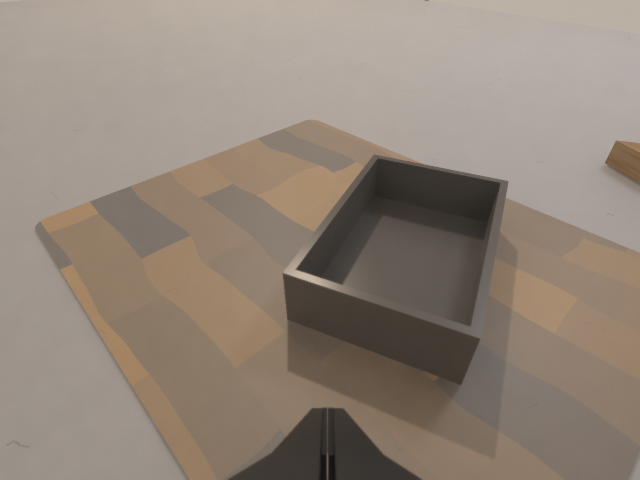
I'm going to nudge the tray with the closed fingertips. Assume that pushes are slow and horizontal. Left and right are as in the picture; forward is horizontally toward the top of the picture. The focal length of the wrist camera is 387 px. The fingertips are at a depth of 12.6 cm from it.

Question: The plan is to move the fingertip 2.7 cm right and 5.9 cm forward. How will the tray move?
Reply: It slides along with almost no turn.

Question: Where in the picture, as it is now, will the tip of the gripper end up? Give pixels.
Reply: (385, 287)

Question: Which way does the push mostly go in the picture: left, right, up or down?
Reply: up

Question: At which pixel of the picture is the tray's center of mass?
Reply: (406, 250)

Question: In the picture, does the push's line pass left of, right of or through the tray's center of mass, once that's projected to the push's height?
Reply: Through it
